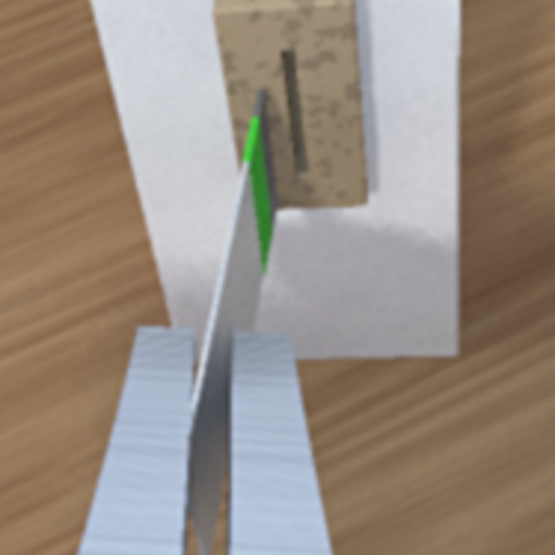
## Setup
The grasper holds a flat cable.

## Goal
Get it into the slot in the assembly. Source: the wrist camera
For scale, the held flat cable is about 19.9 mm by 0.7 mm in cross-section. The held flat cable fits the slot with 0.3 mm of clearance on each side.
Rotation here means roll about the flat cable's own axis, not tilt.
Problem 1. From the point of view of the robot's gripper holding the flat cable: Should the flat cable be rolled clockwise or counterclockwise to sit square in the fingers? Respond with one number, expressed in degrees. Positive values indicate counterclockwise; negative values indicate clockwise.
-7.2
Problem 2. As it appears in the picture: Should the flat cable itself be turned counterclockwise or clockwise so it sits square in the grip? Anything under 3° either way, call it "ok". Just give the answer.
clockwise
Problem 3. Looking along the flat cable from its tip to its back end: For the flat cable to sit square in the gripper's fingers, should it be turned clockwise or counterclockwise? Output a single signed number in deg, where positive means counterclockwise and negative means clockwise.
7.2
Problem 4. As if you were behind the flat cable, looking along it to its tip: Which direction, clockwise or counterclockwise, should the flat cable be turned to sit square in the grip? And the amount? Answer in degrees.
7.2° clockwise
